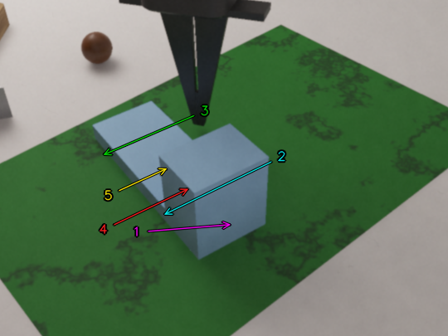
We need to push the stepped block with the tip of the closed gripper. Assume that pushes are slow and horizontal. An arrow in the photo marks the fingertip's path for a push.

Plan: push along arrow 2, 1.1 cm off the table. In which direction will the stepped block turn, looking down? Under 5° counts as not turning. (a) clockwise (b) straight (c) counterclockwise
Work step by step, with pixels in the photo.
The push goes from (271, 161) to (165, 214).
In the photo, it goes mostly left.
The center of mass is at (190, 176). Projected to the push's height, it's at (191, 187).
The push's line passes below the center of mass.
Pushing left, below the center of mass, turns it clockwise.
Answer: a
